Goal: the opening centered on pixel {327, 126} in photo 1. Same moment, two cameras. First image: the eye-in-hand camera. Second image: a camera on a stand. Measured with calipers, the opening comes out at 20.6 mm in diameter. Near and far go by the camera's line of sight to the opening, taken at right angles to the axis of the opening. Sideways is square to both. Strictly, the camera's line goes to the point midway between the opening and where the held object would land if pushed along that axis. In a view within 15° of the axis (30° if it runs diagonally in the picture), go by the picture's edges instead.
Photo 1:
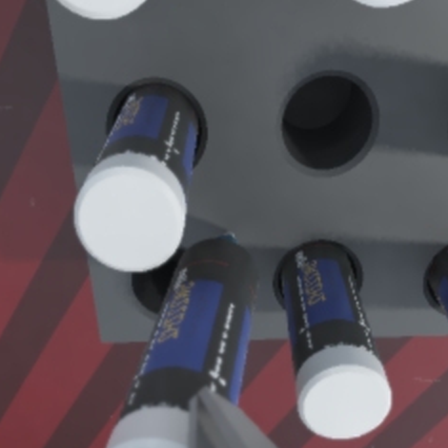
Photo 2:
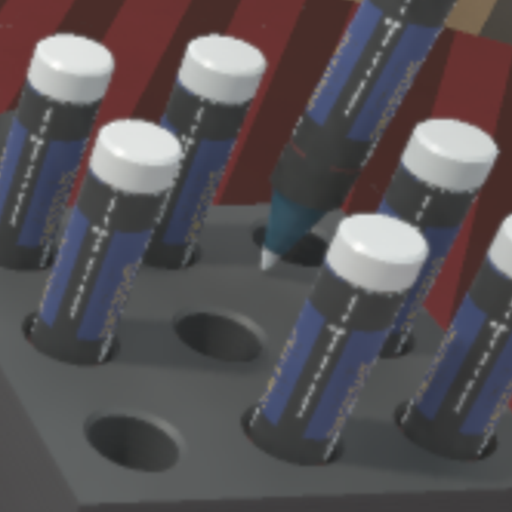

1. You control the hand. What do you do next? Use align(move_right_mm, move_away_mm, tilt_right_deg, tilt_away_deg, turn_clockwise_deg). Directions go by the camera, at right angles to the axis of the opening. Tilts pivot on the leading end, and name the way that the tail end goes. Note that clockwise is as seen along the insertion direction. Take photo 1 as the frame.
align(26.5, -20.5, 6, 1, 0)
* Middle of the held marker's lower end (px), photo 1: (229, 235)
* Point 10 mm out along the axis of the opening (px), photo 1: (332, 138)
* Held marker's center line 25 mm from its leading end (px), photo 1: (216, 281)
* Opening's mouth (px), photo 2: (220, 333)
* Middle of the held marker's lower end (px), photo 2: (264, 268)
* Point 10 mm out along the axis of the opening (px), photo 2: (234, 299)
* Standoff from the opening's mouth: 0.17 cm
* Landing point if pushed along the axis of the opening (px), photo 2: (261, 273)
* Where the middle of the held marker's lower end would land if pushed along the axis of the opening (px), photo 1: (229, 232)
